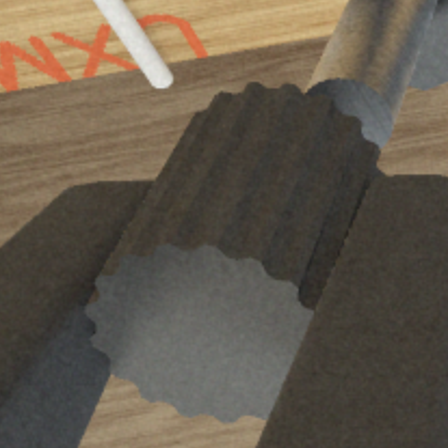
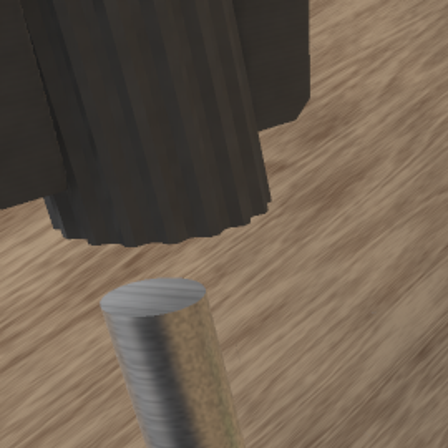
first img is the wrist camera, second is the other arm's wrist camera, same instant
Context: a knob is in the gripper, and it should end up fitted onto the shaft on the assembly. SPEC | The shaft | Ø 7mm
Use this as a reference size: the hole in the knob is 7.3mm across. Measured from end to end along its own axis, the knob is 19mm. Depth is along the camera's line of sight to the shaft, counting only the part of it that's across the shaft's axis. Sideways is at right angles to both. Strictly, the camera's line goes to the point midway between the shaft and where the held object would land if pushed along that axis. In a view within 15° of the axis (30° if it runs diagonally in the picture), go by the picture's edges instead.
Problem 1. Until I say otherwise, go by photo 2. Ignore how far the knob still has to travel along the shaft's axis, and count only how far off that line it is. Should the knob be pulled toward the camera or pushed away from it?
pulled

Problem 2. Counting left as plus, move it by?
2.3 mm
